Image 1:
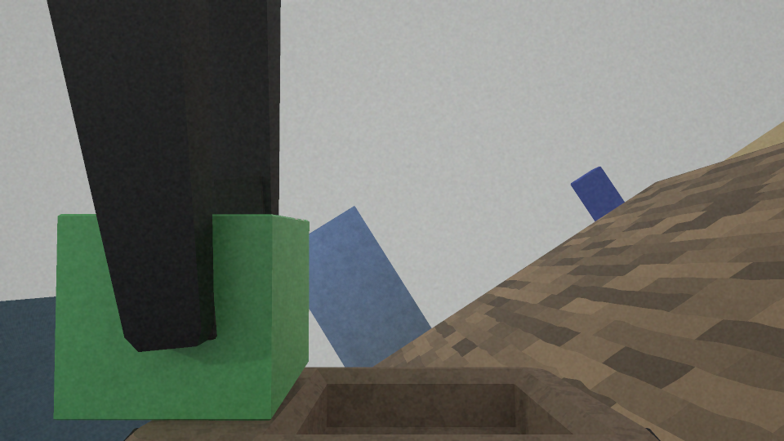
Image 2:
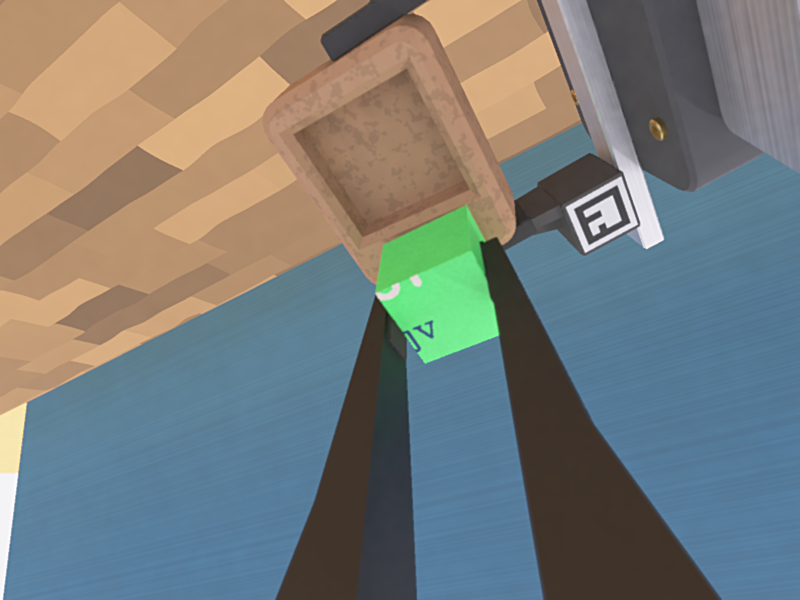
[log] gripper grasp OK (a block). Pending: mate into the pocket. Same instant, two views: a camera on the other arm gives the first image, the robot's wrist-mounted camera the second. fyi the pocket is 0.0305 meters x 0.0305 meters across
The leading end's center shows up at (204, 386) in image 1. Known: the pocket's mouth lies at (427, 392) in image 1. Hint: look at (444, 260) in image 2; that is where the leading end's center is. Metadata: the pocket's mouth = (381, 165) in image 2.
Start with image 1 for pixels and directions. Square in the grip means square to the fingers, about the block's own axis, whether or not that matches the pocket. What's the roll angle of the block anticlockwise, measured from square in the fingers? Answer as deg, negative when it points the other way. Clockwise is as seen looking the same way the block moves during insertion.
0
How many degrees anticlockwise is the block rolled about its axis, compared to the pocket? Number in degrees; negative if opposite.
0
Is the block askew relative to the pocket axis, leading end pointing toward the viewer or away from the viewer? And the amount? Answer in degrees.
away, 5 degrees
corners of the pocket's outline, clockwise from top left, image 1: (327, 371), (513, 371), (589, 428), (287, 428)
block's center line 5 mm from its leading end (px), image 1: (204, 347)
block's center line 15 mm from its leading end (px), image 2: (445, 294)
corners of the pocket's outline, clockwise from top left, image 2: (290, 137), (405, 70), (469, 193), (361, 241)
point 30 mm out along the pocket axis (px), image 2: (354, 232)
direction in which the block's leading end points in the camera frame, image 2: [0.06, -0.58, 0.81]
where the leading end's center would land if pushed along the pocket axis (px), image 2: (445, 258)
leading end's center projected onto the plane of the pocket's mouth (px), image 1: (204, 396)
